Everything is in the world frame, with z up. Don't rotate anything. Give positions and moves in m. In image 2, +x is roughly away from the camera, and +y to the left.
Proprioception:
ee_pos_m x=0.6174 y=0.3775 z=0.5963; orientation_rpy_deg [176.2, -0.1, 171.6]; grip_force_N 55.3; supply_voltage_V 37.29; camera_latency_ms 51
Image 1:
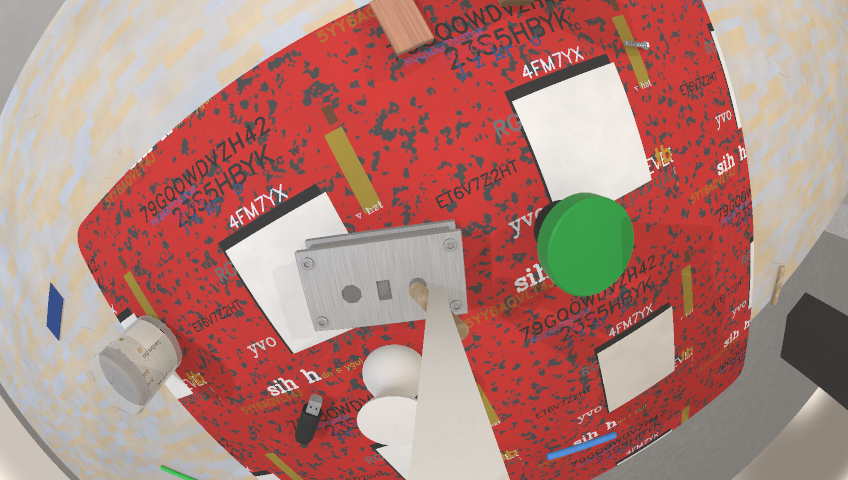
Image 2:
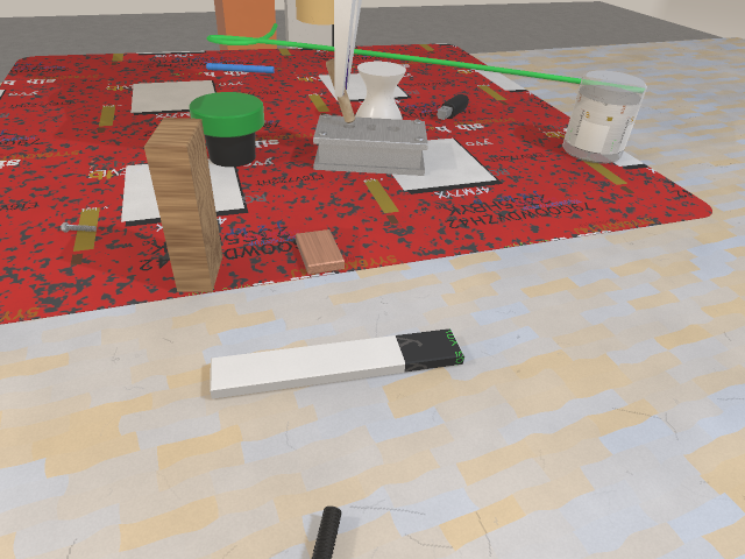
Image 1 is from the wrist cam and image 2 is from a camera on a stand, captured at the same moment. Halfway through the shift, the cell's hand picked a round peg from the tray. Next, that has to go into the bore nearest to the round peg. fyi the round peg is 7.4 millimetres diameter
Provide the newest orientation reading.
[176.2, -0.1, 171.6]
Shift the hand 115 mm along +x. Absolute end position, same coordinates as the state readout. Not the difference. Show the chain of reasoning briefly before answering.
Now at x=0.6174 y=0.3775 z=0.5963
Move by x=0.1150 y=0.0000 z=0.0000
x: 0.6174 + 0.1150 = 0.7324
y: 0.3775 + 0.0000 = 0.3775
z: 0.5963 + 0.0000 = 0.5963
=> x=0.7324 y=0.3775 z=0.5963
